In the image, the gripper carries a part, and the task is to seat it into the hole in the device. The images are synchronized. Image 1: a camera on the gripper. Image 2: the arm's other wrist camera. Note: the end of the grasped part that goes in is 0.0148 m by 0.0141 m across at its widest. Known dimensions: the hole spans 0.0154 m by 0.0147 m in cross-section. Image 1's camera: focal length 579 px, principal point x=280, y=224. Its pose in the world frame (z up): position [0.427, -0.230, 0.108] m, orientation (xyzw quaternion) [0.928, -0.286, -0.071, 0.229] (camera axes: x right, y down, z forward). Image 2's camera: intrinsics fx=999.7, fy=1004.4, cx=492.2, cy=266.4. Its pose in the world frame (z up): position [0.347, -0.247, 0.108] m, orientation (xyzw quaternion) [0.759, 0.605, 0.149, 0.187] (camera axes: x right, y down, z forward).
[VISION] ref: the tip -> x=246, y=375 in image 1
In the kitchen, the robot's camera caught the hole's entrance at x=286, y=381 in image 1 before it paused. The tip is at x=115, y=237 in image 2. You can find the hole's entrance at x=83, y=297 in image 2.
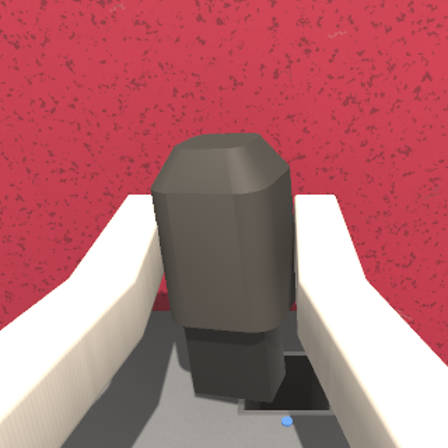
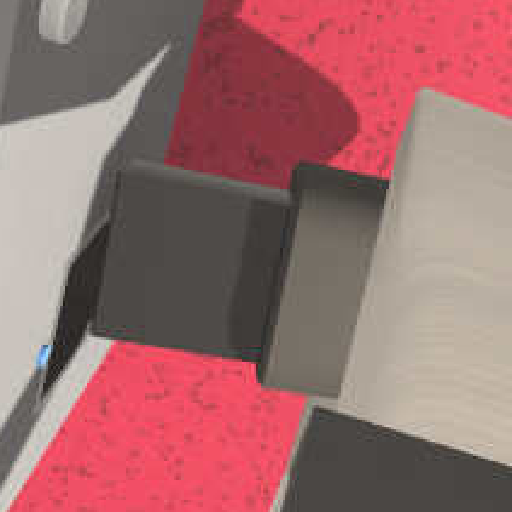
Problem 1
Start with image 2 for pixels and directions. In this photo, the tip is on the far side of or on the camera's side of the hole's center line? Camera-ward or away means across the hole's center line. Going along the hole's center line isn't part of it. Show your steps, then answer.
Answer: Image 2: tip at x=115, y=237, hole at x=83, y=297
Image 1: tip at x=246, y=375, hole at x=286, y=381
Let g be the gap along the axis, d the offset away from image 2's camera, and s the offset downward in image 2
s ≈ -6.2 mm
In image 2 it looks 0.8 mm out along the axis: 0.98 g + 0.19 d + 0.01 s = 0.8
In image 1 it looks -7.6 mm across the axis (right is positive): 0.53 d + 0.85 s = -7.6
Solving: g = 1.7 mm, d = -4.4 mm
Final answer: Camera's side

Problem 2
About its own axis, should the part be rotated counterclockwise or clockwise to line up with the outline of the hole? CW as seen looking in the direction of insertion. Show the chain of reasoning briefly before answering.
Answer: Across its tip, its midline runs from x=102, y=313 to x=129, y=159
Matched to the hole, that would run from x=106, y=304 to x=125, y=166
So it's rolled about 17° clockwise
Final answer: Counterclockwise

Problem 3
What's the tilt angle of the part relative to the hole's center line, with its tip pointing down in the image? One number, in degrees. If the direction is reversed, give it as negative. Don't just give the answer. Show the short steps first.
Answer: Tip at x=115, y=237
20 mm back along its center line: x=329, y=278
If it were straight, that would be at x=323, y=306
The difference has a component of 29.4 px up in the image
At about 10.38 px/mm, that's 29.4 / 10.38 = 2.8 mm
Its back end leans asin(2.8 / 20) = 8° that way, so its tip points down in the image
Final answer: +8

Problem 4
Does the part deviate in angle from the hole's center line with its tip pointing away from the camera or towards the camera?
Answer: Towards
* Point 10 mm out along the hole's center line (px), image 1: x=286, y=339
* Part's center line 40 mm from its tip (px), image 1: x=221, y=169
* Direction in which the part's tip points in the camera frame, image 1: [0.08, 0.94, 0.34]
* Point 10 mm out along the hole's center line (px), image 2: x=185, y=329
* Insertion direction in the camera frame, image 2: [-0.93, -0.32, -0.17]
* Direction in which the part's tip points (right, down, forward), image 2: [-0.95, -0.19, -0.25]
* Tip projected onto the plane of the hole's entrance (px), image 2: x=97, y=231
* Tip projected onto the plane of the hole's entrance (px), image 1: x=246, y=382
